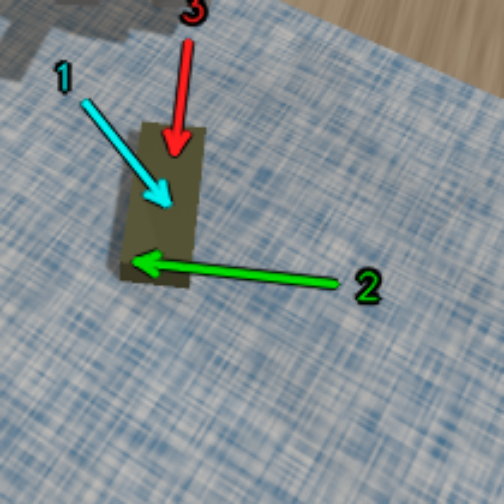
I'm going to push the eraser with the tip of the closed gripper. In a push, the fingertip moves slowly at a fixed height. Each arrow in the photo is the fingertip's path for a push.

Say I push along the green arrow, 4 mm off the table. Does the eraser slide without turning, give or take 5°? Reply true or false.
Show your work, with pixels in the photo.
The push goes from (335, 284) to (137, 261).
In the photo, it goes mostly left.
The center of mass is at (164, 201).
The push's line passes below the center of mass.
Pushing left, below the center of mass, turns it clockwise.
Answer: false
